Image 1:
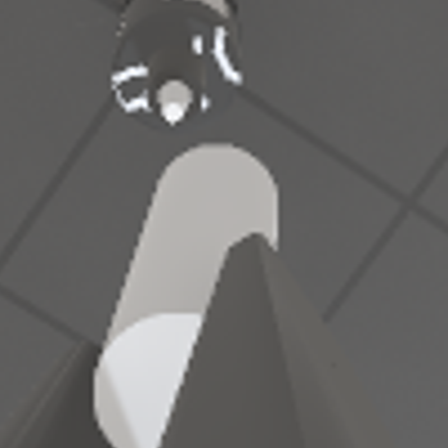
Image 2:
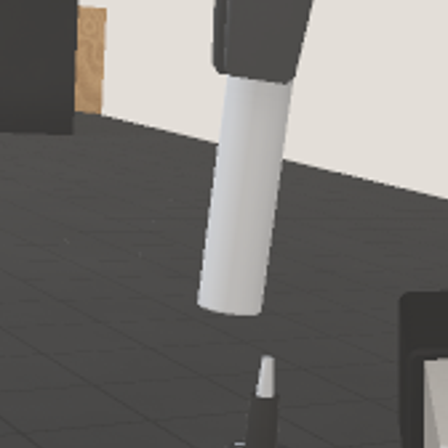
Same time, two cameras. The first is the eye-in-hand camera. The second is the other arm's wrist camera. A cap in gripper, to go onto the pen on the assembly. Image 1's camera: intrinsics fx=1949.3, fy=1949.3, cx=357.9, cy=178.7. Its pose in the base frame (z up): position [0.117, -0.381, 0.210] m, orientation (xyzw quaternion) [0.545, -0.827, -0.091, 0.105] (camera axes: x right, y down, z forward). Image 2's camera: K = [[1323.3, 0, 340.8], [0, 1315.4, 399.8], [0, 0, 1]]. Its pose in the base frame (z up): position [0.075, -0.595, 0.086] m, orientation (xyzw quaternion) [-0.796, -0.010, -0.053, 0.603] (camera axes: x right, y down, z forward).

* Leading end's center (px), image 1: [217, 204]
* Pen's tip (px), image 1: [173, 112]
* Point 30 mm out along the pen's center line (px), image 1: [166, 198]
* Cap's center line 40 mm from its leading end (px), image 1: [191, 335]
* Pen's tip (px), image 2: [267, 358]
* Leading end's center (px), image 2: [229, 308]
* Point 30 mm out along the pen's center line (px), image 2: [281, 194]
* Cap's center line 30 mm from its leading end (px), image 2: [251, 141]
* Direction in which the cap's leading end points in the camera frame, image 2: [-0.15, 0.96, 0.23]
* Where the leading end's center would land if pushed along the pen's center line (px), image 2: [225, 356]
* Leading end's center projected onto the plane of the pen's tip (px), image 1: [216, 178]
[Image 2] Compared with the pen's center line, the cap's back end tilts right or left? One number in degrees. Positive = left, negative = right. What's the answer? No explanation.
-3
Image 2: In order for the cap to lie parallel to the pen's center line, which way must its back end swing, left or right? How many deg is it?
Left, 3°
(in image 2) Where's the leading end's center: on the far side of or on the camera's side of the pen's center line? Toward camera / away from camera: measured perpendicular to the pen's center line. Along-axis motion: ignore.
Camera's side
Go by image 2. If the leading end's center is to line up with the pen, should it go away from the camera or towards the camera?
Away
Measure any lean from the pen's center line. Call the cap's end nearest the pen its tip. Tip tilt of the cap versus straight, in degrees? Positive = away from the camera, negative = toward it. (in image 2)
-2°
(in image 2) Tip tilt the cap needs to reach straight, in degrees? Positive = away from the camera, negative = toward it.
+2°
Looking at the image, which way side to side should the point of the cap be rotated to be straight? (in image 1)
Left
